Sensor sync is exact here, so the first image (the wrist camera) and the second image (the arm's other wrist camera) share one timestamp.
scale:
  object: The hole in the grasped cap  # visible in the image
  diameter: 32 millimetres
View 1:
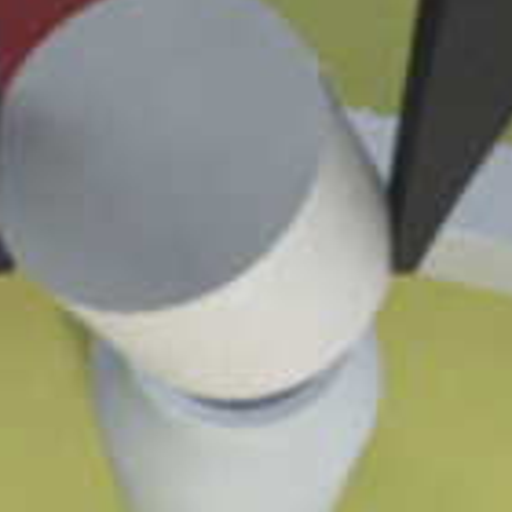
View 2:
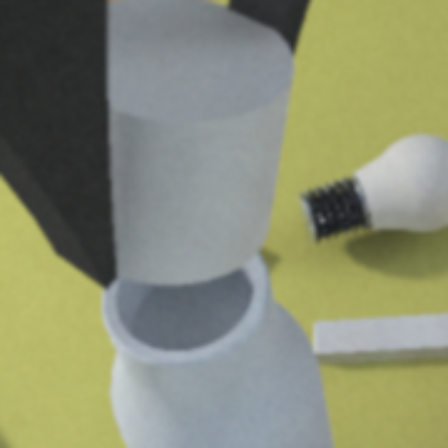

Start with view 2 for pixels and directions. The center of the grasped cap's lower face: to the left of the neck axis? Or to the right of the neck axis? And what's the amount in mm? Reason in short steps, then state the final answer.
Leading end at [162, 213], neck at [184, 291]
Gap along the axis ≈ 23.1 mm
Pushed straight on, it lands at [188, 293]
Its miss has a component of 3.3 px right
Scale that way ≈ 5.61 px/mm
Offset = 3.3 / 5.61 = 0.6 mm
Answer: 0.6 mm right

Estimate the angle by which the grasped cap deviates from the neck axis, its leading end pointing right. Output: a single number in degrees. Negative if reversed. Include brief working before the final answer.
Leading end at [162, 213]
20 mm back along its center line: [170, 110]
If it were straight, that would be at [135, 130]
The difference has a component of 39.9 px right
At about 6.65 px/mm, that's 39.9 / 6.65 = 6.0 mm
Its back end leans asin(6.0 / 20) = 17° that way, so its leading end points left
Answer: -17

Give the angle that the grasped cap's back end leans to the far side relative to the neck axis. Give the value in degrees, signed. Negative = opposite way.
+8
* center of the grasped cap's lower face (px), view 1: [243, 250]
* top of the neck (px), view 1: [239, 312]
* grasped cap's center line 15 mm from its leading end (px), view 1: [200, 200]
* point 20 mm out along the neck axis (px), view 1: [243, 266]
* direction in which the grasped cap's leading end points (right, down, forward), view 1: [0.32, 0.32, 0.89]
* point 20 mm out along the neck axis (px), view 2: [161, 222]
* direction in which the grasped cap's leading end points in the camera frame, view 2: [-0.07, 0.77, 0.64]
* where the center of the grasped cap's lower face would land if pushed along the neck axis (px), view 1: [239, 305]
